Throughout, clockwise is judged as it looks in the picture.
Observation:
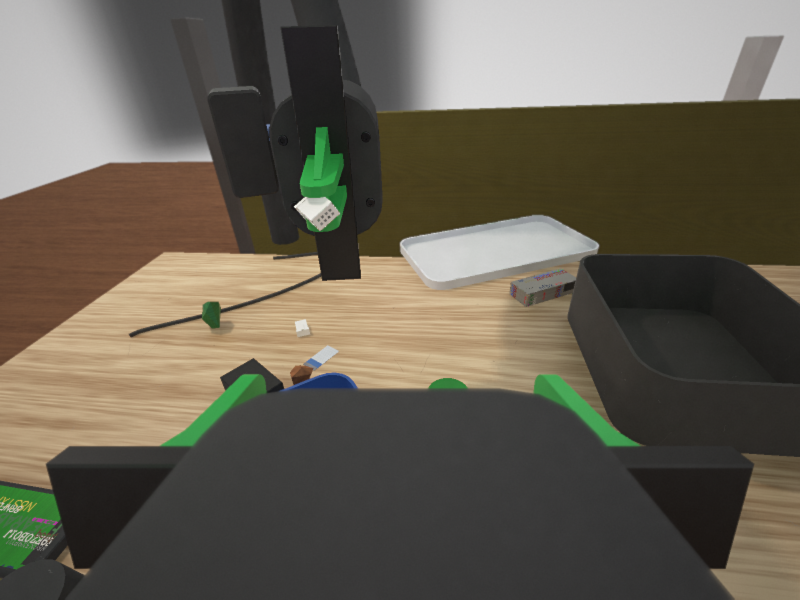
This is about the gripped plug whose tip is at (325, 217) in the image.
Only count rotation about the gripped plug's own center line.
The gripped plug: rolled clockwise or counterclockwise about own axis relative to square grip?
Counterclockwise
